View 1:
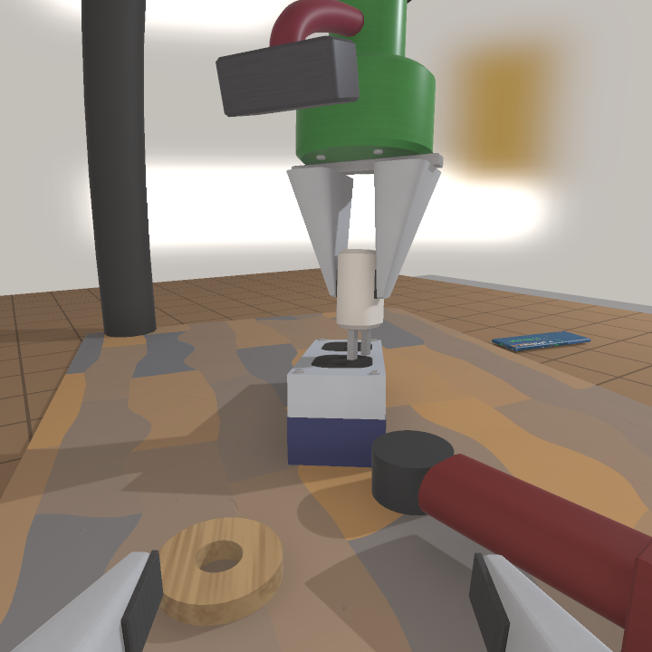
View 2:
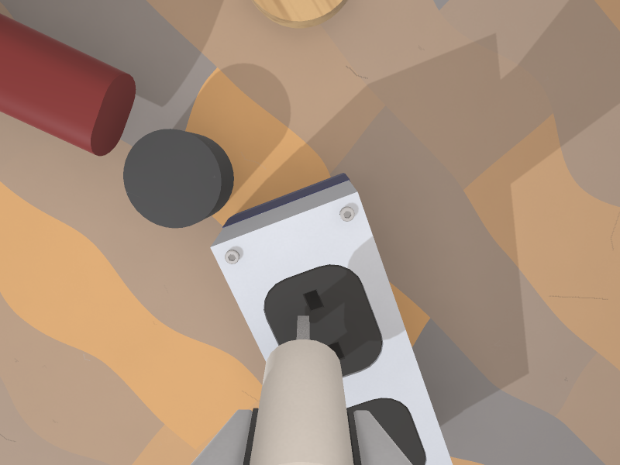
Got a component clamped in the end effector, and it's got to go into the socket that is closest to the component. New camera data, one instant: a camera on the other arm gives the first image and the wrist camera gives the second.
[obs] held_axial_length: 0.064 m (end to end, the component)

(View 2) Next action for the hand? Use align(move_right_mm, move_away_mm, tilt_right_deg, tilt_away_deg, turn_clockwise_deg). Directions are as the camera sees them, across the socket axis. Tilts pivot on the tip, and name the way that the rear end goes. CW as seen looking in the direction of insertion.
align(7.7, -7.8, 1, -1, -20)
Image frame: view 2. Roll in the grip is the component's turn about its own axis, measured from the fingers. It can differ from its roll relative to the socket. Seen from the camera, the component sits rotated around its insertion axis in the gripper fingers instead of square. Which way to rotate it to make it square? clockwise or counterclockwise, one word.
clockwise
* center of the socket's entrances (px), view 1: (342, 360)
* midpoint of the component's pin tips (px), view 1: (359, 357)
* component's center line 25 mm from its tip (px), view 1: (360, 315)
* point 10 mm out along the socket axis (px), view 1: (342, 344)
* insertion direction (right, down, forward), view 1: [0.00, 0.99, 0.11]
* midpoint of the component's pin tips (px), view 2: (304, 350)
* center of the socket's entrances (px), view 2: (324, 327)
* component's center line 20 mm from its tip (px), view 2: (303, 389)
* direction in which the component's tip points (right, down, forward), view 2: [-0.01, -0.31, 0.95]
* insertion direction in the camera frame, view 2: [-0.02, -0.29, 0.96]
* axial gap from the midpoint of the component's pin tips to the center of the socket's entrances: 0.15 cm
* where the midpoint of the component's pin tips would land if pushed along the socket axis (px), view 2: (304, 347)
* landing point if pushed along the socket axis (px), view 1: (359, 359)
